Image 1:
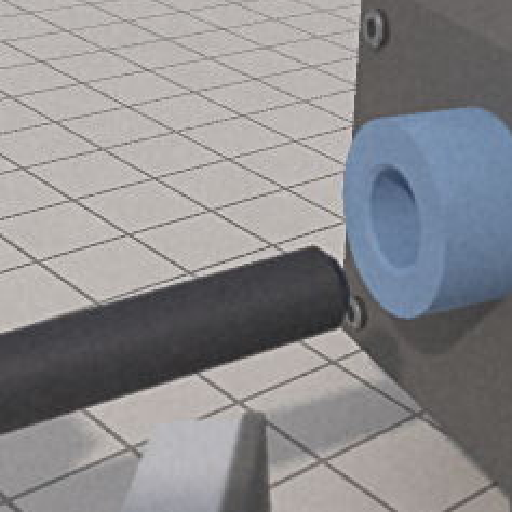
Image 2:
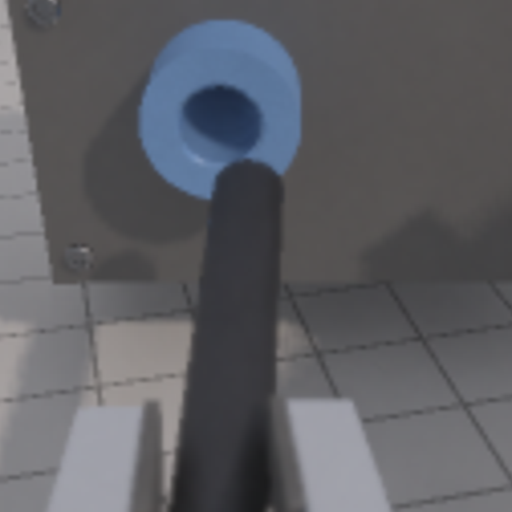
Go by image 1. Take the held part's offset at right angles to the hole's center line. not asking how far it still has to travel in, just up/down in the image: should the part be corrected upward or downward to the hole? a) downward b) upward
b
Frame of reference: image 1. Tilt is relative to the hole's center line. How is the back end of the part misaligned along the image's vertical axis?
Tilted down
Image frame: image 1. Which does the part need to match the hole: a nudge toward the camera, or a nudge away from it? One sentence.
It needs a nudge away from the camera.
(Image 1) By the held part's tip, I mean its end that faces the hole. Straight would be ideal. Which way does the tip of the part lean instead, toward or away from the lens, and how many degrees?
Toward the lens, 4°
